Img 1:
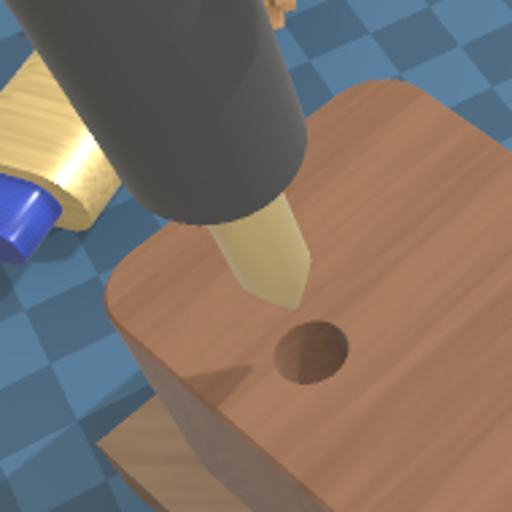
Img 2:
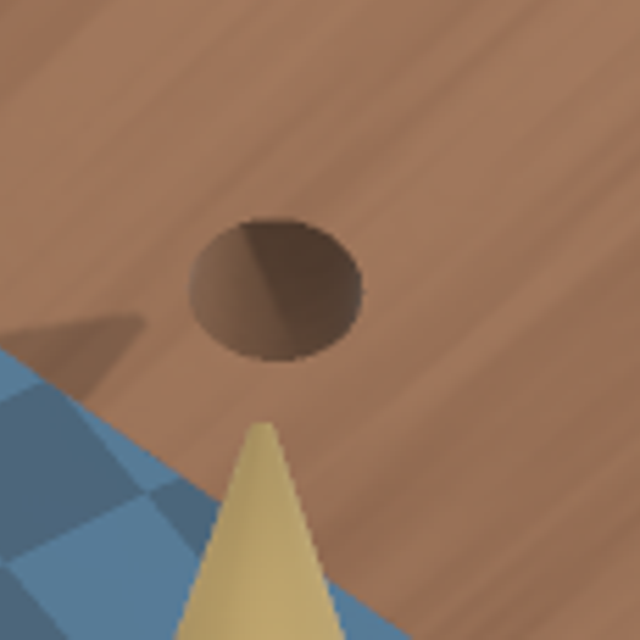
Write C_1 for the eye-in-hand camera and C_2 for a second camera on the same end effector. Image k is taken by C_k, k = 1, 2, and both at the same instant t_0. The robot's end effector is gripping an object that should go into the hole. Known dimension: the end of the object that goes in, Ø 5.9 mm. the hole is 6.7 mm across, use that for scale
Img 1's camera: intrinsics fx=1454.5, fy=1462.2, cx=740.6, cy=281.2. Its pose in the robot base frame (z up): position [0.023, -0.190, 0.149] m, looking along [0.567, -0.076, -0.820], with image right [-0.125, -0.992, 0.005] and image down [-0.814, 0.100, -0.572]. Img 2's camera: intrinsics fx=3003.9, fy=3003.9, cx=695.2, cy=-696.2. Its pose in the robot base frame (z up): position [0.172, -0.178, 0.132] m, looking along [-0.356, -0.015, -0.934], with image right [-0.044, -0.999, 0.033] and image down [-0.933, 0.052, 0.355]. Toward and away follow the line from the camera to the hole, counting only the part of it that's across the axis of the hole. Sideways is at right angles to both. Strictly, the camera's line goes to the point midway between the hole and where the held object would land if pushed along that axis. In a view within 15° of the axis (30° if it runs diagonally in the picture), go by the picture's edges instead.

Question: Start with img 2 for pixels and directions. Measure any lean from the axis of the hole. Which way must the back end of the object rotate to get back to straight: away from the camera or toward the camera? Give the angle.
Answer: Toward the camera, 12°
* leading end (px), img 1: (293,305)
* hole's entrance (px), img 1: (311,352)
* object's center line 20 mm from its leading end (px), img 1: (242,203)
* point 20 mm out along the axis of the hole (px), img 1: (251,216)
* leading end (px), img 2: (261,429)
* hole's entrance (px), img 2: (275,290)
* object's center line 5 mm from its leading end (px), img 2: (259,553)
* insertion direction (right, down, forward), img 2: [-0.03, -0.36, 0.93]
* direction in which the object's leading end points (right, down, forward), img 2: [-0.11, -0.55, 0.83]
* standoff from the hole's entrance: 8 mm
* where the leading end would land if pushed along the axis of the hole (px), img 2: (281,291)
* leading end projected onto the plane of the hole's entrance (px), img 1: (313,352)
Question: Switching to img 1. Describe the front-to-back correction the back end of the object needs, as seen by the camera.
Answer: Leaning away from the camera
